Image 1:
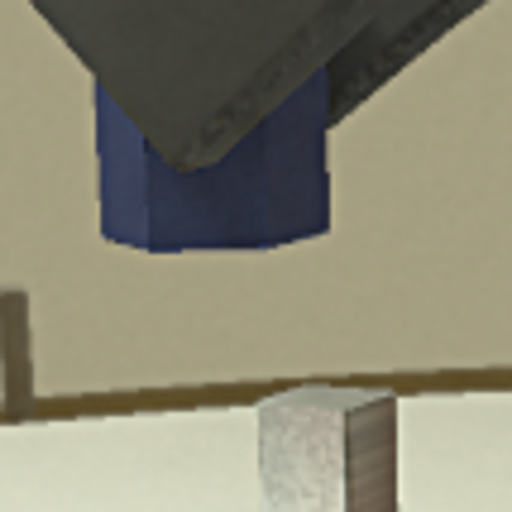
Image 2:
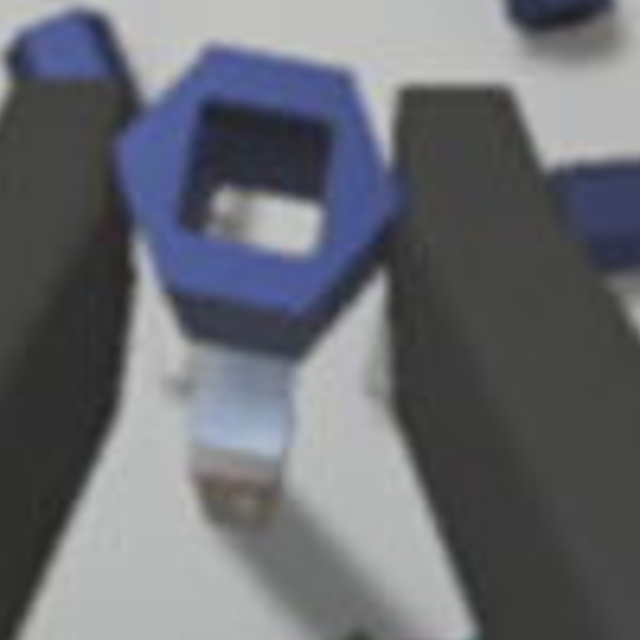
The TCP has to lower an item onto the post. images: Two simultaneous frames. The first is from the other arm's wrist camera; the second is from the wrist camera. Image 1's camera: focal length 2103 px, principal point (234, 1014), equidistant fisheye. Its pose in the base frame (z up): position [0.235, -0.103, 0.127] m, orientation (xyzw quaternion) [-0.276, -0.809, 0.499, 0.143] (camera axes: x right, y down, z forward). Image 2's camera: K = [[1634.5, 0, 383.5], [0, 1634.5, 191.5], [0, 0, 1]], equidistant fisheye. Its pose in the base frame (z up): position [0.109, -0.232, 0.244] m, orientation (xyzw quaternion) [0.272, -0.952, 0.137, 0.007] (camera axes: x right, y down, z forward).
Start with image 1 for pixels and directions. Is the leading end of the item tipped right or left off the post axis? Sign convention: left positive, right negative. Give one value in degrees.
1

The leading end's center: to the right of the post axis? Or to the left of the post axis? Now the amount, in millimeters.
left, 9.3 mm

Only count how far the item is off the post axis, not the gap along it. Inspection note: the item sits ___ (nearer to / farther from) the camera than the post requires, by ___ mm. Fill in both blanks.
Farther from, 5.6 mm

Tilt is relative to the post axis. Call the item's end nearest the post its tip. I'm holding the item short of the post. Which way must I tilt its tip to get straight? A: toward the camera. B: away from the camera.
A

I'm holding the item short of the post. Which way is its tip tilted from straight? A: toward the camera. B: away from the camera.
B
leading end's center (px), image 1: (215, 236)
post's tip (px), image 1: (326, 397)
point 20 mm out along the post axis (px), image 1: (318, 175)
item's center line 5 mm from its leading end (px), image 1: (213, 182)
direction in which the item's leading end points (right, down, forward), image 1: [0.03, 0.87, 0.50]
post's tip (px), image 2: (241, 398)
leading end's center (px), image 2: (263, 253)
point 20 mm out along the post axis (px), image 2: (242, 365)
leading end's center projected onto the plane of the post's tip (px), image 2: (261, 286)
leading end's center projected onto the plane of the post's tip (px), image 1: (222, 389)

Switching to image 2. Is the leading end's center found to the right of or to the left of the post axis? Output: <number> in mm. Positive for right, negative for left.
1.6

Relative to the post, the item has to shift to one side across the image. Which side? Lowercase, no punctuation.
left
